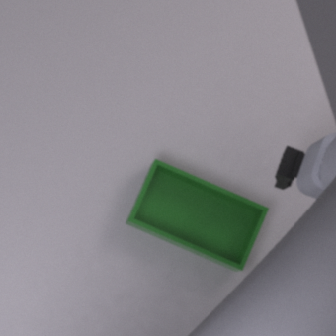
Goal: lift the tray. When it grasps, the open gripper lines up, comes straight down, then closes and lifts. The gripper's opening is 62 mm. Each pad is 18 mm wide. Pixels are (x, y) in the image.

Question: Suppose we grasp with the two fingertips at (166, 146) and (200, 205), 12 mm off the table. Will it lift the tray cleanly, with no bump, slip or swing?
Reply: Yes
